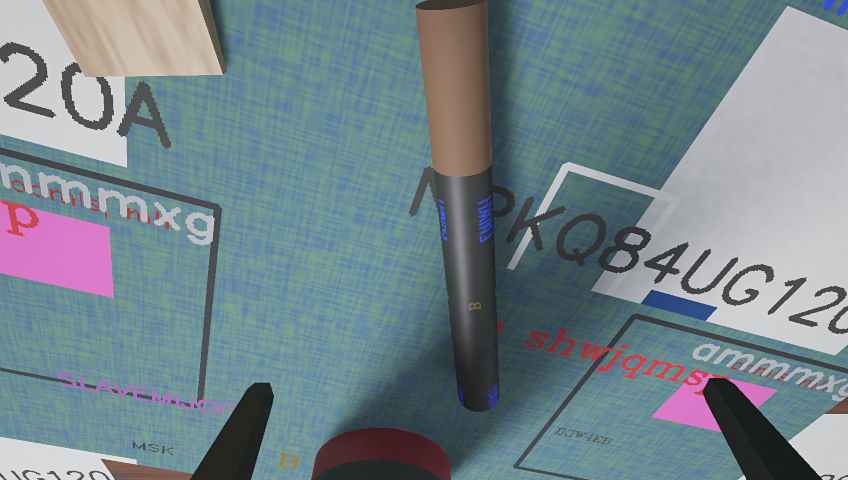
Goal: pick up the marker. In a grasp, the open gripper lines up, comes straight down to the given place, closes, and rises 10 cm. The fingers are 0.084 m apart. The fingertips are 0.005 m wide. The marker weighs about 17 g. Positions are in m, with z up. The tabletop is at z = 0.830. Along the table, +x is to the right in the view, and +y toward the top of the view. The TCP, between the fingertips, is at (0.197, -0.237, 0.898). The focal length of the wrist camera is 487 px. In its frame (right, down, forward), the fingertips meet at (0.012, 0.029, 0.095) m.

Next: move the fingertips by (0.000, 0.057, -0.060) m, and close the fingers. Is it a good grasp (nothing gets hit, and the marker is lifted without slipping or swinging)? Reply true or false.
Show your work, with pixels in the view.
Open fingertips: (295, 13) and (667, 4)
Their height above the table: 0.008 m
Way in: clear.
The fingers overlap it by 0.008 m from their tips.
Width at the pads: 0.015 m
Once gripped, the pads press on it head-on.
Weight: about 17 g
Center of mass: (468, 249), 0.069 m horizontally from the middle of where it's gripped
The pads can hold that.
Answer: true
